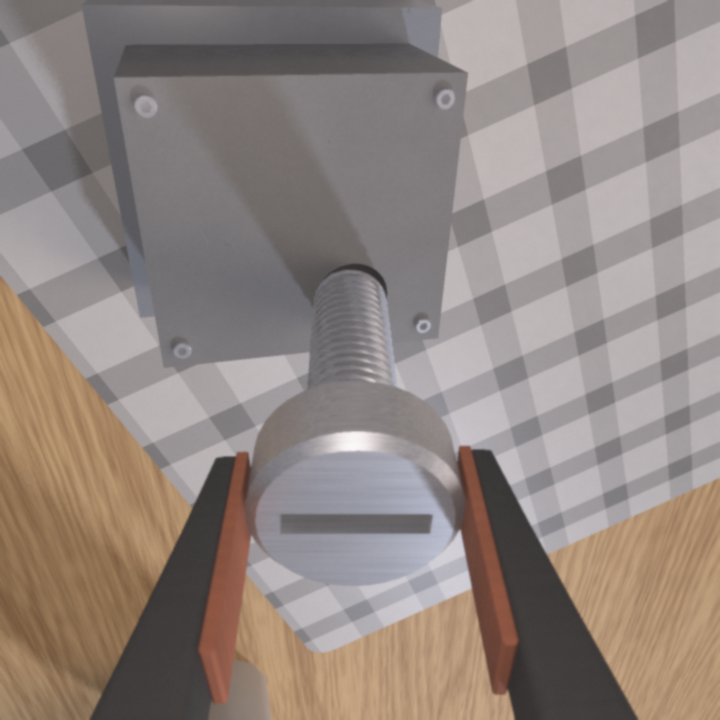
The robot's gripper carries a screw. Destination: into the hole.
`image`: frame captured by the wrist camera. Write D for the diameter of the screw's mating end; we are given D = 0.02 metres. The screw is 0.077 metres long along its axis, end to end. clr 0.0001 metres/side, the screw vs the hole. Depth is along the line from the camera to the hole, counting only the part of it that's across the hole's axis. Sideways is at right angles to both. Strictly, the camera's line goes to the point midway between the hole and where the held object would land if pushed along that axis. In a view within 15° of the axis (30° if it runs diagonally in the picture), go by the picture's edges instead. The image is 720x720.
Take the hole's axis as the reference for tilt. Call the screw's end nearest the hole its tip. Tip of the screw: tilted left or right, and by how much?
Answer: Right by 12°
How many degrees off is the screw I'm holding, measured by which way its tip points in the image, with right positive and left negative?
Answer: 12°
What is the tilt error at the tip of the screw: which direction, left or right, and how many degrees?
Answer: Right, 12°
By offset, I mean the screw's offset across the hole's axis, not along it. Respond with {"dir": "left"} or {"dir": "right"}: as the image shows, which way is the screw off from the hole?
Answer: {"dir": "left"}
